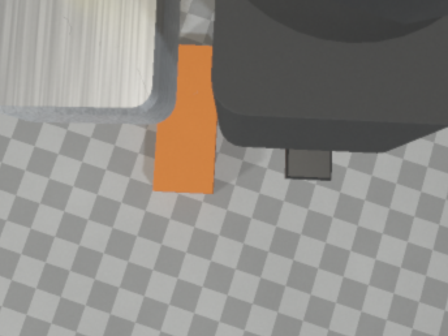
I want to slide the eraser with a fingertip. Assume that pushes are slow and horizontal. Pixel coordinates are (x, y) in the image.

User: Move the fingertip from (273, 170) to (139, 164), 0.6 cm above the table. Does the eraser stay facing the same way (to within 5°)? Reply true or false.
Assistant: false
